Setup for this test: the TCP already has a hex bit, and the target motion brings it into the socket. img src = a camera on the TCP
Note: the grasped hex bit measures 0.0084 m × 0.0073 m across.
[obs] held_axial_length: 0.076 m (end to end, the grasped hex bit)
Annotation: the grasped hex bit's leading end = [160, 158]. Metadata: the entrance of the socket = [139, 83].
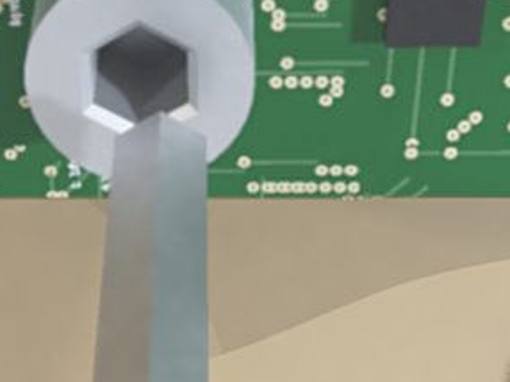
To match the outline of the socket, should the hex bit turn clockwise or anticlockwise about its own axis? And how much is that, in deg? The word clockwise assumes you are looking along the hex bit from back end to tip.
Anticlockwise, 1°
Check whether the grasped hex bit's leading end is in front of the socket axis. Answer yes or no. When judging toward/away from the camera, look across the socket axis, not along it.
No
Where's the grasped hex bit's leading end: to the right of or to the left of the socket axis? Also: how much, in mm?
Right, 2 mm
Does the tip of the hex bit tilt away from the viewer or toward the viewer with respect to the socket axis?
Away
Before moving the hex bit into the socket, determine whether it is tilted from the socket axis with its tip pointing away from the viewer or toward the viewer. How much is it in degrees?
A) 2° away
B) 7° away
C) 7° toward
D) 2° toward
B
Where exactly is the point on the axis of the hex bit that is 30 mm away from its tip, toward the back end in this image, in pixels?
[152, 358]
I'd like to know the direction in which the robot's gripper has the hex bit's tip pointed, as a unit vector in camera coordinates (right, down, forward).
[0.03, -0.65, 0.76]
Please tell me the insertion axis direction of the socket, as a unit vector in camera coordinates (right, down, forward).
[0.04, -0.74, 0.67]
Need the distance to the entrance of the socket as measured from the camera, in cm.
13.9 cm
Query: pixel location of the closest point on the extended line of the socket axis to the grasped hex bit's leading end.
[136, 126]
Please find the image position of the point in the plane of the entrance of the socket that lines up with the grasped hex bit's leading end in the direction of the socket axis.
[163, 114]
